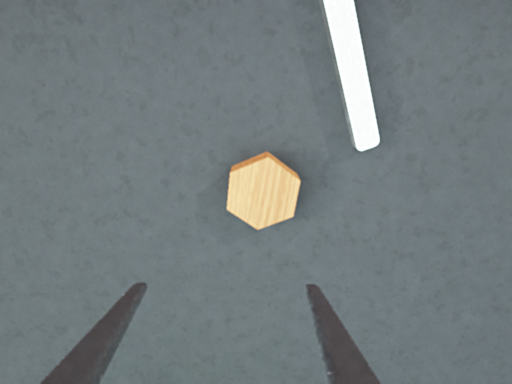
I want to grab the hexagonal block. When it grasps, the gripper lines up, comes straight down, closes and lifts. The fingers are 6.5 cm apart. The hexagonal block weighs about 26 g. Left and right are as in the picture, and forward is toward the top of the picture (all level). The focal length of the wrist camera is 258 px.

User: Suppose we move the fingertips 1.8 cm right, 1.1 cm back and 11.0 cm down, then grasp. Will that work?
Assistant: Yes

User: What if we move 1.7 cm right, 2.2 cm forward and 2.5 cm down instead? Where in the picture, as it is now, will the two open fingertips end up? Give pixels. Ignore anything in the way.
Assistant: (197, 210) and (335, 212)

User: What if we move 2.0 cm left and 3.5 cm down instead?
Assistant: (134, 239) and (256, 240)
